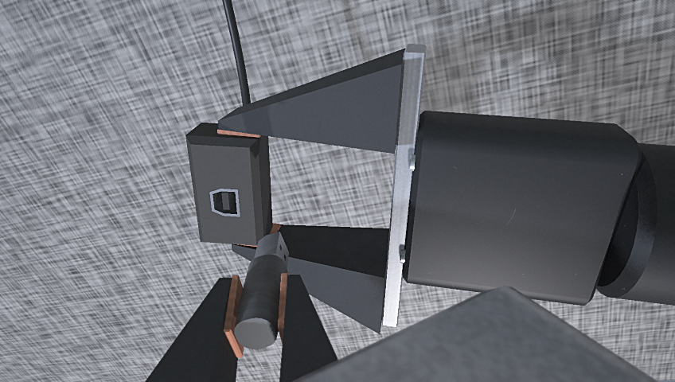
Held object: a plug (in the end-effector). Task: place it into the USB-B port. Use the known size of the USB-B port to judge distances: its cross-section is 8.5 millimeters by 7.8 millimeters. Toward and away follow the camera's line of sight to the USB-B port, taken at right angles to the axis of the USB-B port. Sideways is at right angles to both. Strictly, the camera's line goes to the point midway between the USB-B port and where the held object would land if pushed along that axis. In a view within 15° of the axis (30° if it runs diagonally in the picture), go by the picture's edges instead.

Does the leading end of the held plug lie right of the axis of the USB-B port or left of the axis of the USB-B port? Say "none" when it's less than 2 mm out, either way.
right
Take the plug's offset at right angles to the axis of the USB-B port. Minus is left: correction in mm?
-19.8 mm
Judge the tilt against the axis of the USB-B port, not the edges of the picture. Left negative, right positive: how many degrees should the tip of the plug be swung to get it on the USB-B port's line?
6°
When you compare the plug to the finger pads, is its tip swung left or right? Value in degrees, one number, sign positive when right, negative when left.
0
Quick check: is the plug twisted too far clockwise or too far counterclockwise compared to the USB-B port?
counterclockwise
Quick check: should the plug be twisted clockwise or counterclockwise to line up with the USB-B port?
clockwise
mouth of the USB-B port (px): (224, 202)
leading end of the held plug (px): (273, 244)
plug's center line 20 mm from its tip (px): (264, 287)
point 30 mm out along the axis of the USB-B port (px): (189, 253)
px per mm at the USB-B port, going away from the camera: 2.5
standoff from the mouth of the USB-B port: 16.4 mm
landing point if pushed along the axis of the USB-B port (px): (284, 218)
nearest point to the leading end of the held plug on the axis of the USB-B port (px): (207, 227)
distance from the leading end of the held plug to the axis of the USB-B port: 20.5 mm
